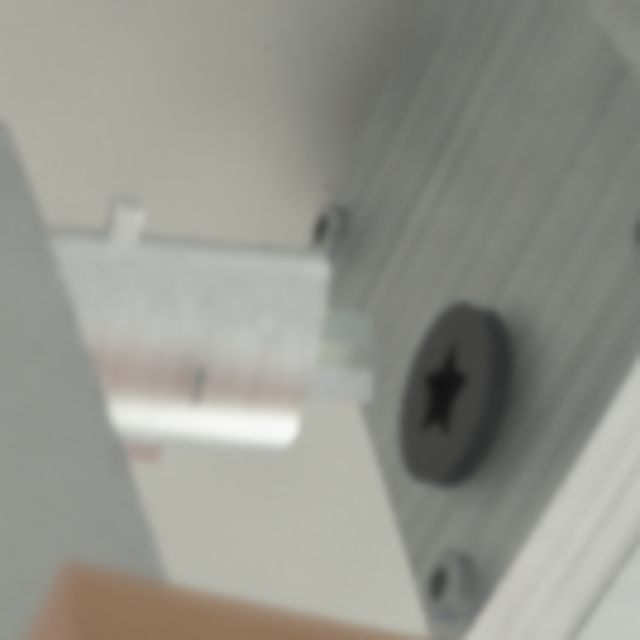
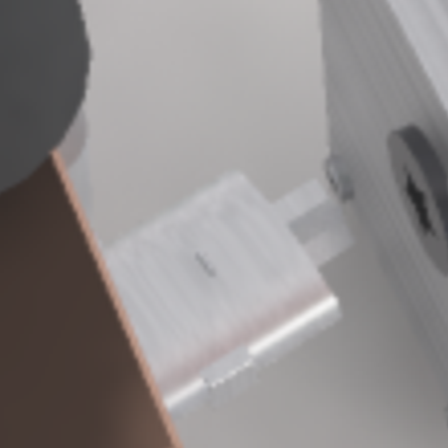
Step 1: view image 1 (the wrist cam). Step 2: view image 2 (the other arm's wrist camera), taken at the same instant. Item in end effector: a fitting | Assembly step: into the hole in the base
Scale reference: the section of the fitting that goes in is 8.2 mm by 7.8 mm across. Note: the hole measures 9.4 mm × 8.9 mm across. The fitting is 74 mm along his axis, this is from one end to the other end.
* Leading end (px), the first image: (367, 362)
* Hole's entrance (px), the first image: (442, 392)
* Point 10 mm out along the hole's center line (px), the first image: (344, 366)
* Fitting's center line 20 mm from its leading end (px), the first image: (143, 342)
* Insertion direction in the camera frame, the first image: [0.95, 0.25, 0.16]
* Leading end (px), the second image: (334, 212)
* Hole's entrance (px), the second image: (418, 203)
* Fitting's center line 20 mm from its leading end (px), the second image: (176, 309)
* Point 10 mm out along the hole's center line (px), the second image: (333, 237)
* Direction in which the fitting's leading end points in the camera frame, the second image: [0.84, -0.49, 0.24]
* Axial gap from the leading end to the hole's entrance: 9.0 mm
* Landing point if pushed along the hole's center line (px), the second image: (411, 182)
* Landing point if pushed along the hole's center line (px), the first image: (456, 385)

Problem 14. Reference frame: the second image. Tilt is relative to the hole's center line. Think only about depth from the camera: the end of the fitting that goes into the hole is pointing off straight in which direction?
Away from the camera

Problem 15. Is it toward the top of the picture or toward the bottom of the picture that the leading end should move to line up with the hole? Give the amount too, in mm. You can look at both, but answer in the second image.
Down, 2.4 mm

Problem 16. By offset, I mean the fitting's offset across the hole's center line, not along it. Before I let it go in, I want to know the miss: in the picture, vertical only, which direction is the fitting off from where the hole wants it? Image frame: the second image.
Up

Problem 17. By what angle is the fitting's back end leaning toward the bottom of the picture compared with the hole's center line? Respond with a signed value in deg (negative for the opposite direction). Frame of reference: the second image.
10

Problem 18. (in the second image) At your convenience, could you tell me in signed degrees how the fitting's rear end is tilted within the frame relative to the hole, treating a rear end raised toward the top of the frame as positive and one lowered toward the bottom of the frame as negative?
-10°

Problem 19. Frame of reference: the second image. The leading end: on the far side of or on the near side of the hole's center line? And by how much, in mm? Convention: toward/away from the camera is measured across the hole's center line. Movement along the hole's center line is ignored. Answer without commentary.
Near side, 0.5 mm

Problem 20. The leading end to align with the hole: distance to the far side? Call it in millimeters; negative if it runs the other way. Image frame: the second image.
0.5
